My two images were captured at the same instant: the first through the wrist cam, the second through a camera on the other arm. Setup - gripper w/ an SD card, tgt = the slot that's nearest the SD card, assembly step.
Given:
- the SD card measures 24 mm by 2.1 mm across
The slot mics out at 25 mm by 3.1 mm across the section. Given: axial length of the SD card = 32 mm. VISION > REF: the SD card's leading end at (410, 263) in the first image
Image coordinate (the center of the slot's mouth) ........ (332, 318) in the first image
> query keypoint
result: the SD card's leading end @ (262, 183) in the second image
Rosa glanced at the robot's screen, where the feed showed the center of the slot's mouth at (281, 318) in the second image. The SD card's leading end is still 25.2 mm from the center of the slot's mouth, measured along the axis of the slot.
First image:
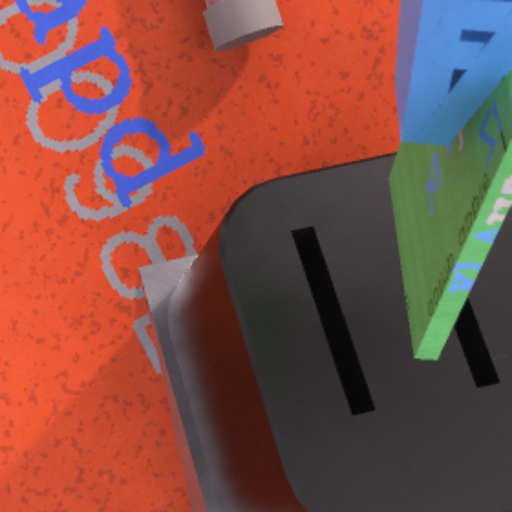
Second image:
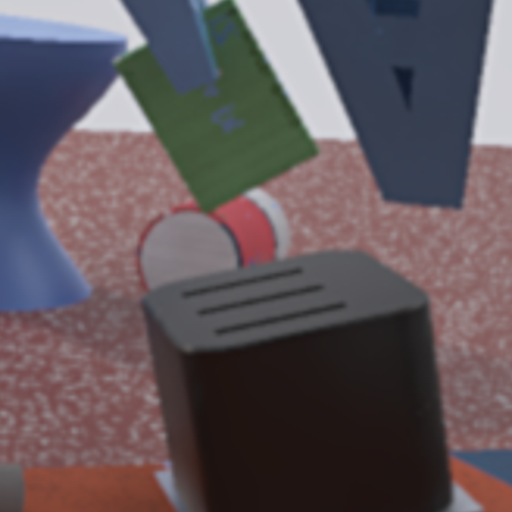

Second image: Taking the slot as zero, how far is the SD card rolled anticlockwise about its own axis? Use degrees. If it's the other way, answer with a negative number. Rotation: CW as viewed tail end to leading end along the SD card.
-19
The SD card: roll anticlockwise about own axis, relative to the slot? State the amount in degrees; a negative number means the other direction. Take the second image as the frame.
-19
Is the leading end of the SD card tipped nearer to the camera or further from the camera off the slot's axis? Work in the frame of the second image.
further
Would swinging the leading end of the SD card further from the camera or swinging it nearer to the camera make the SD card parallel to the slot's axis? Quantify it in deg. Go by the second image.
5° nearer
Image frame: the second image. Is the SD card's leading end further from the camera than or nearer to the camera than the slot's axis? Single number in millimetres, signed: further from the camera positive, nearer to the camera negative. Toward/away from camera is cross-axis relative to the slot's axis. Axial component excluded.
0
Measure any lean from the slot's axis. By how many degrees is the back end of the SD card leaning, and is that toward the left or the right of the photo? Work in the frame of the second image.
21°, toward the left.
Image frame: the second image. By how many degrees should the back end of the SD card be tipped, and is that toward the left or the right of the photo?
21°, toward the right.
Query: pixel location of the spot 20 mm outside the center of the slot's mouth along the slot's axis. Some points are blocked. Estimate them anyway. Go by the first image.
(390, 274)
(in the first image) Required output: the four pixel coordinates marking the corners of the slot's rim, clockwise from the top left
(290, 230), (313, 225), (375, 410), (352, 415)
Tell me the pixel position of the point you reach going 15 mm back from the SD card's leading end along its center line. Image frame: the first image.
(448, 166)
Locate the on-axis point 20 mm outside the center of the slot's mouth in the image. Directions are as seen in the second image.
(264, 212)
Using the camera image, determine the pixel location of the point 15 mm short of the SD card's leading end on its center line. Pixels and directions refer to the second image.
(220, 112)
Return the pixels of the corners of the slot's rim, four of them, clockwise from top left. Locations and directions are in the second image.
(213, 330), (343, 302), (347, 306), (217, 334)
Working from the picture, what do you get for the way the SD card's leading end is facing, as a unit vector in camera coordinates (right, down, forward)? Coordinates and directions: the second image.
[0.50, 0.78, 0.37]
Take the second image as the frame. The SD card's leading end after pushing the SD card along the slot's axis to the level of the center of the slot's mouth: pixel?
(282, 318)
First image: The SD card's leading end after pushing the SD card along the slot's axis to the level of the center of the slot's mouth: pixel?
(333, 320)
